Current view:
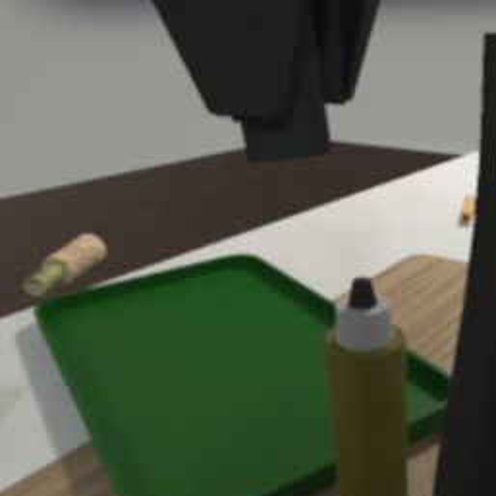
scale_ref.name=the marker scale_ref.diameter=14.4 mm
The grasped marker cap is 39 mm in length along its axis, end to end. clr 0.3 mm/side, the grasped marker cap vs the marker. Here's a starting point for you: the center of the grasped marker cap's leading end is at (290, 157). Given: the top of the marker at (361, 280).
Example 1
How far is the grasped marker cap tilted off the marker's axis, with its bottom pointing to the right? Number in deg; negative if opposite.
4
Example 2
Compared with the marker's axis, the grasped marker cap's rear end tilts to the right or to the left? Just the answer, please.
Left
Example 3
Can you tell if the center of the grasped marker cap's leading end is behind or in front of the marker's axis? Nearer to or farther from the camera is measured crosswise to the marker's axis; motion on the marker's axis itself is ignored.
Behind
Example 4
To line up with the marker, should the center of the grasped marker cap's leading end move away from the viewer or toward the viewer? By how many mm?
Toward, 4.0 mm
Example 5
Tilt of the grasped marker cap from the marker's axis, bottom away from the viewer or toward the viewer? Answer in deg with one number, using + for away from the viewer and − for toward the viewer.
-8
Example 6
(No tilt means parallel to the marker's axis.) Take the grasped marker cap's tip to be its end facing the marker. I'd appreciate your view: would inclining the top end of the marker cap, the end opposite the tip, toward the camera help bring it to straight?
Yes
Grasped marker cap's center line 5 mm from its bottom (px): (286, 132)
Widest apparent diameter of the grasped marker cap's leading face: 84 px
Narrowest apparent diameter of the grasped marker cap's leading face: 3 px
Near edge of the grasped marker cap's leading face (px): (288, 159)
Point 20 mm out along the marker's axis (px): (356, 194)
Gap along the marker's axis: 27.4 mm
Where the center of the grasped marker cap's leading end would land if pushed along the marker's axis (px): (304, 277)
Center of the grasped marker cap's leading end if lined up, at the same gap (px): (354, 158)
